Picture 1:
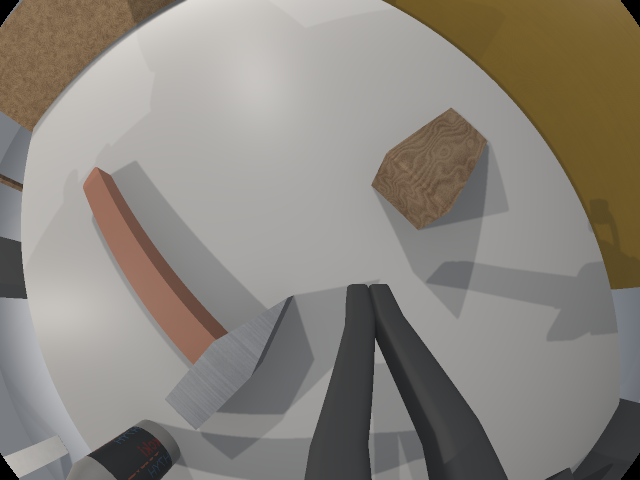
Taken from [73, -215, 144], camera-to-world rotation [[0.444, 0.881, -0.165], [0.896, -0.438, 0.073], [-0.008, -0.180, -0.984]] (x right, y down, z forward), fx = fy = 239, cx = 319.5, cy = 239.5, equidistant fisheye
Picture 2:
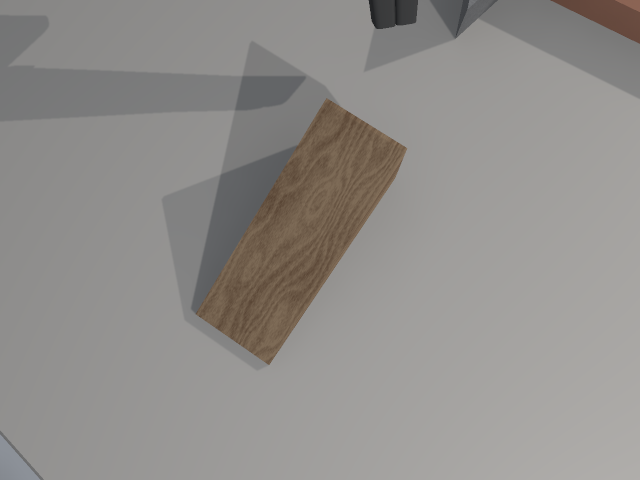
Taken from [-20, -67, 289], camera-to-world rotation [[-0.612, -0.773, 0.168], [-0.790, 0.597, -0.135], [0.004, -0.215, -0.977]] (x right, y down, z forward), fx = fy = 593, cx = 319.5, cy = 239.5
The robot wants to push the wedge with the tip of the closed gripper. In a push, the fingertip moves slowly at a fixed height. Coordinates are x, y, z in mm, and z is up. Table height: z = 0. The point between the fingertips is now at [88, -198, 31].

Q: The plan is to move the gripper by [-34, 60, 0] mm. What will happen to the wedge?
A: It slides along with almost no turn.

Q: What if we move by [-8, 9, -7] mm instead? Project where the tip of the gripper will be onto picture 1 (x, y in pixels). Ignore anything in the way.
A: [373, 272]

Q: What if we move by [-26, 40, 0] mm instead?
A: [410, 213]

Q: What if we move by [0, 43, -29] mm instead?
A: [417, 259]

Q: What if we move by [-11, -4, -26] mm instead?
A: [344, 279]

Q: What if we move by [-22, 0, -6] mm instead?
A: [345, 256]

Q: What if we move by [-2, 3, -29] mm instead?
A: [360, 288]

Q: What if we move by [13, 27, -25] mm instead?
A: [408, 290]
